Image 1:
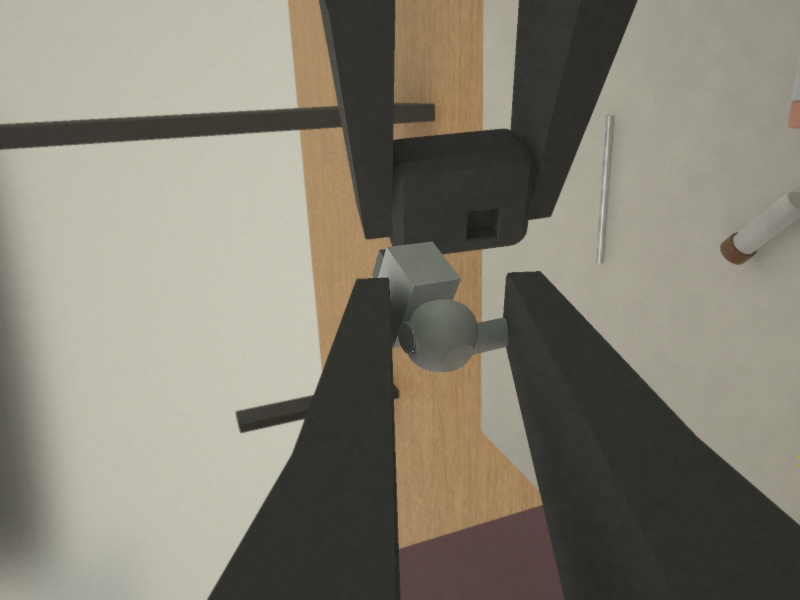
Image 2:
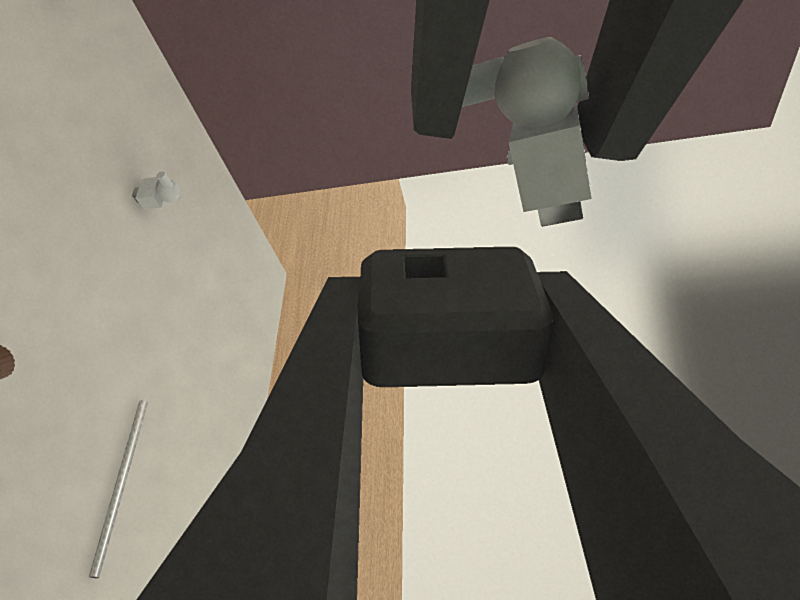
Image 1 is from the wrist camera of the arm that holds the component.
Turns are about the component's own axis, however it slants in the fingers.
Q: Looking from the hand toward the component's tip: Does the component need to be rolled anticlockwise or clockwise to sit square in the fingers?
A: anticlockwise
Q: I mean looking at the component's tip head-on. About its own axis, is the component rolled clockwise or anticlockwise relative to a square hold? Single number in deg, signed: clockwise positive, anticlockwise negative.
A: -17
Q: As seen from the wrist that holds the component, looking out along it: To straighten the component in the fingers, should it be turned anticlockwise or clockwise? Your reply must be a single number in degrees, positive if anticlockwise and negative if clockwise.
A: +17
